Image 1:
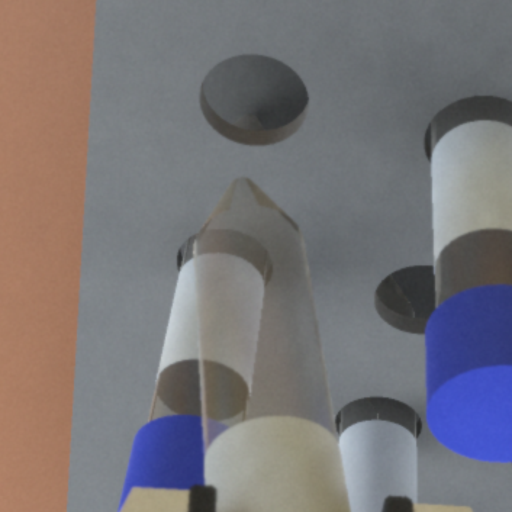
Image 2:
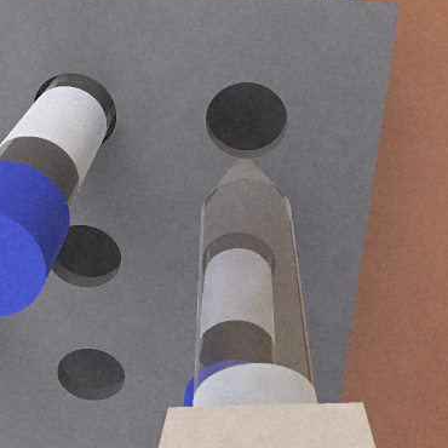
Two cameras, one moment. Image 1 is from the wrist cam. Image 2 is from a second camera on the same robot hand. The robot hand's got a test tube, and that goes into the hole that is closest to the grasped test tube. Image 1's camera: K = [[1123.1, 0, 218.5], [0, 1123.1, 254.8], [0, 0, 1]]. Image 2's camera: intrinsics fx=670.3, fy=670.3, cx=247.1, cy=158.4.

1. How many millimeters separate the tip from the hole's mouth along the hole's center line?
16.0 mm
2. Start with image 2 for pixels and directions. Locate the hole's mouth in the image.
[246, 121]
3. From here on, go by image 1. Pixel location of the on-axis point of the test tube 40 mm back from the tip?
[275, 482]
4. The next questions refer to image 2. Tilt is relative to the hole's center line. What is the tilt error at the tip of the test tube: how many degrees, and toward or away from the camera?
10° toward the camera
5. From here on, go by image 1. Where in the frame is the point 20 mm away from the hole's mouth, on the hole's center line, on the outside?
[235, 208]
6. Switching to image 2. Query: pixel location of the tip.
[244, 167]
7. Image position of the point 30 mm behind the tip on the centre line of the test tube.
[251, 337]
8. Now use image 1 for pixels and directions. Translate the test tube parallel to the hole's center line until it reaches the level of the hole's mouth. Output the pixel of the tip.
[256, 104]
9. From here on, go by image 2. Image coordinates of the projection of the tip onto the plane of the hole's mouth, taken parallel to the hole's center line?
[244, 123]
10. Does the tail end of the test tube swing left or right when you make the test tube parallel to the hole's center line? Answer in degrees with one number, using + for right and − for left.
-2
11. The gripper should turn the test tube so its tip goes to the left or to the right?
So the tip goes to the right.
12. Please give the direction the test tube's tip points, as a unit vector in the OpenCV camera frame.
[-0.03, -0.58, 0.82]
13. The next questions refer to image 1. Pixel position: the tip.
[242, 187]
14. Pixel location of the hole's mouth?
[253, 101]
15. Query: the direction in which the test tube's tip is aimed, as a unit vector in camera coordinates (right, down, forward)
[-0.05, -0.66, 0.75]
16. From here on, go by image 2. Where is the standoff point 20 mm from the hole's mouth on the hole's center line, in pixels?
[246, 177]
